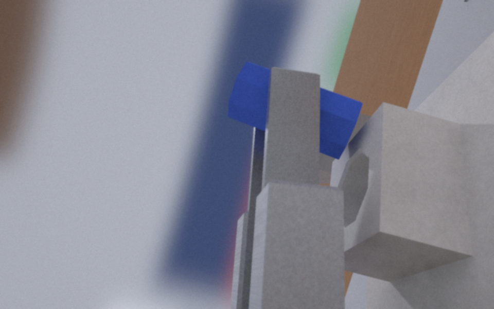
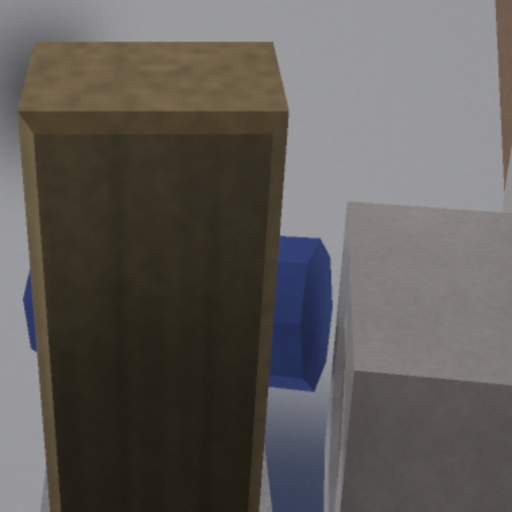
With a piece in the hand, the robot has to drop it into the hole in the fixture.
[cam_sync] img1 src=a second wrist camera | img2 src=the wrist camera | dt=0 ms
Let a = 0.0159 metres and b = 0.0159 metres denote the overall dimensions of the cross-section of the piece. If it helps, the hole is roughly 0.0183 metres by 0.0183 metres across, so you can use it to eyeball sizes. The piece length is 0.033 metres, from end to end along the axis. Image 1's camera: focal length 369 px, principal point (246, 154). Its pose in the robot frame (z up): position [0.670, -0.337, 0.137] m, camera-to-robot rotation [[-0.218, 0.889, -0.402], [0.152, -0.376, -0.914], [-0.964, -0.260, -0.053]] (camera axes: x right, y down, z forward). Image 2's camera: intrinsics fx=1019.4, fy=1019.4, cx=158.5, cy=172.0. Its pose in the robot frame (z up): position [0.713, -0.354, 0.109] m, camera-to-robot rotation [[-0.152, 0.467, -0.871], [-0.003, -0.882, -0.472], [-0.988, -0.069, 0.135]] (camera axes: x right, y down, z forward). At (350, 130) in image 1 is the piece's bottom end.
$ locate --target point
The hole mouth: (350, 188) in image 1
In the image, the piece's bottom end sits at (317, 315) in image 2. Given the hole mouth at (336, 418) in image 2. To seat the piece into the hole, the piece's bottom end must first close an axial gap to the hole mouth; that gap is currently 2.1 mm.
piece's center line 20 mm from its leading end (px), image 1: (281, 104)
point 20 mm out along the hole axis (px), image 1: (275, 168)
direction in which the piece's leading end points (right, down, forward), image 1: [0.92, 0.37, -0.15]
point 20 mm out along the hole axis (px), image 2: (135, 397)
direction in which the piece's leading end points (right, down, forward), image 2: [0.93, 0.03, -0.36]
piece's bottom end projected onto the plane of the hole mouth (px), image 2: (336, 316)
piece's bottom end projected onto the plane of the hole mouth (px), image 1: (357, 132)

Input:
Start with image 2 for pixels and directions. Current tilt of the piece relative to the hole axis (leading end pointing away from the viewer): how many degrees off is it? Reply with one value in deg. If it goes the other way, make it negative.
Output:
-13

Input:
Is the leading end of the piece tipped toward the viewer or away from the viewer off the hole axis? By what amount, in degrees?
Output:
13° toward

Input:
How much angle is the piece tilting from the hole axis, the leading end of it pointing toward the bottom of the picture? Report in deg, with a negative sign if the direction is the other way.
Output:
0

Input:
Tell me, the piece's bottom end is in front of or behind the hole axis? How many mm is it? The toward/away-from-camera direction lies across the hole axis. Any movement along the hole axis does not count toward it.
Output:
12.4 mm behind

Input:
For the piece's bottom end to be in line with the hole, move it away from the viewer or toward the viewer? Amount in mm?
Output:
12.4 mm toward
